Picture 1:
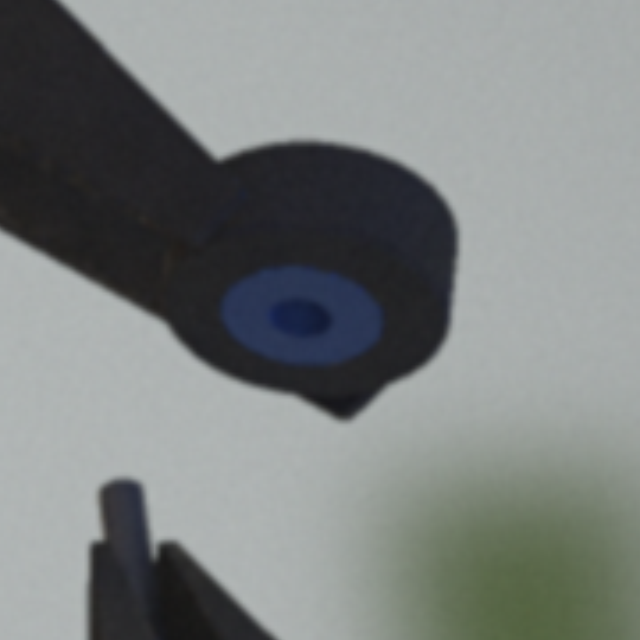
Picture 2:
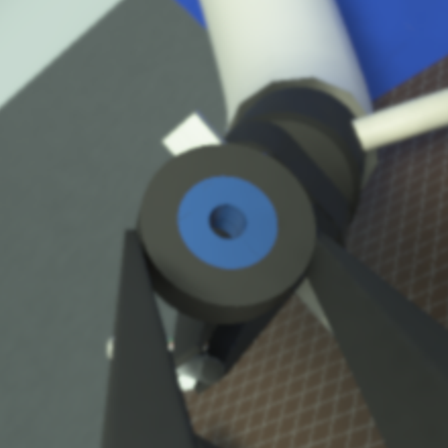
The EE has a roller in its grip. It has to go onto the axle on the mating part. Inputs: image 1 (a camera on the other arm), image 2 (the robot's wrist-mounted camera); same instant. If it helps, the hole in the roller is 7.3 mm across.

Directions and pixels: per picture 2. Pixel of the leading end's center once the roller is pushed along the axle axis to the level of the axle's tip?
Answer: (201, 248)
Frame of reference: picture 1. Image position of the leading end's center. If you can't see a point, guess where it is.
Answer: (300, 318)
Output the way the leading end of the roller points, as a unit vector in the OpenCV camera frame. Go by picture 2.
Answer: [-0.02, 0.41, 0.91]
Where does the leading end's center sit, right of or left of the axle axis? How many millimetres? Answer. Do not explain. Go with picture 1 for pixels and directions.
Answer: right, 23.8 mm
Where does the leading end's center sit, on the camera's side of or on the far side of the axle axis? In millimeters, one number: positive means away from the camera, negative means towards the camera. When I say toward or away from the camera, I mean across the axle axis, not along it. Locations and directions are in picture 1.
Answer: -9.5
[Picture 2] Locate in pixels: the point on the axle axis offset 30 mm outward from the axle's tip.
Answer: (250, 381)
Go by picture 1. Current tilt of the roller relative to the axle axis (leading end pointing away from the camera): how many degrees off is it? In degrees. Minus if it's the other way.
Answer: 5
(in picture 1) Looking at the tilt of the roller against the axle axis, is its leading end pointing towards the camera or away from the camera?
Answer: away
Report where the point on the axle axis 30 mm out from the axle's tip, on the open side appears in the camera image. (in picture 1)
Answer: (96, 308)
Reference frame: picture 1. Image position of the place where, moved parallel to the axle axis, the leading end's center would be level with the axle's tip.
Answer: (319, 401)
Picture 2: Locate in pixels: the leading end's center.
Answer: (216, 244)
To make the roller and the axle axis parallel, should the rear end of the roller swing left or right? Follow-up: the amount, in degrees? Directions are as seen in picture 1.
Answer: left, 17°
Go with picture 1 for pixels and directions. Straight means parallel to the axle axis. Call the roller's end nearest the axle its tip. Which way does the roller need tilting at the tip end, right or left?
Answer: Right
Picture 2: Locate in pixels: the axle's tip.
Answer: (211, 371)
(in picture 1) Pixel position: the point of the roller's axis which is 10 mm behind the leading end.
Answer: (311, 251)
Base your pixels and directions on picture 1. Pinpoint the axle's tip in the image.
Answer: (120, 489)
